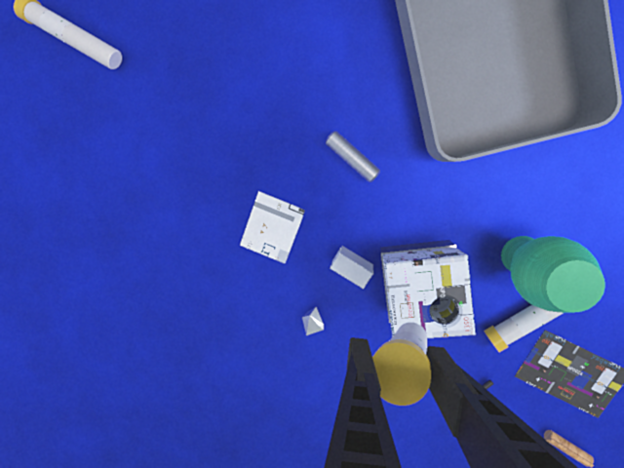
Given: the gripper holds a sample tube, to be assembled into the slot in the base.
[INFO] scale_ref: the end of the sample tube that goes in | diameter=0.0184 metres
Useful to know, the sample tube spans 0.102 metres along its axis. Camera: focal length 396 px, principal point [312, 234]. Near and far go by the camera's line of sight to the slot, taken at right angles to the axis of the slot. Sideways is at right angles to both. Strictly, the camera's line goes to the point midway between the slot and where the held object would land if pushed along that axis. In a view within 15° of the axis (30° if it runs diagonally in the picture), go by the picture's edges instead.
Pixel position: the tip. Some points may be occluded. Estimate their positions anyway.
[411, 337]
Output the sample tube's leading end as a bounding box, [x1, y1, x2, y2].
[397, 323, 425, 351]
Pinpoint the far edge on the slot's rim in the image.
[450, 324]
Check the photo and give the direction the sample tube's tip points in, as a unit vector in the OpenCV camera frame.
[0.28, 0.12, 0.95]
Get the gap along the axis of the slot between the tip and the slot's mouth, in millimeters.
64.1 mm
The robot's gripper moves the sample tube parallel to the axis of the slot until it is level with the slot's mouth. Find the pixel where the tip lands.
[403, 308]
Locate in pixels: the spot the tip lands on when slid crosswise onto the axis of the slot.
[463, 342]
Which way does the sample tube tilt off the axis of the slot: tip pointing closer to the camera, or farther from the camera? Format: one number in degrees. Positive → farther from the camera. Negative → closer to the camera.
14
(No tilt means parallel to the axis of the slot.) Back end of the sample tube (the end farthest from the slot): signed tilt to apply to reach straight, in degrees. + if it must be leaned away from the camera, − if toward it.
14°
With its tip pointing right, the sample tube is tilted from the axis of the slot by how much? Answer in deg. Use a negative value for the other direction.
2
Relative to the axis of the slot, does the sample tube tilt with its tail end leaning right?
No
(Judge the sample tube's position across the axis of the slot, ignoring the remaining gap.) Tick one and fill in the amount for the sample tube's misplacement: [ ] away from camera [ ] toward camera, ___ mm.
Toward camera, 13.8 mm
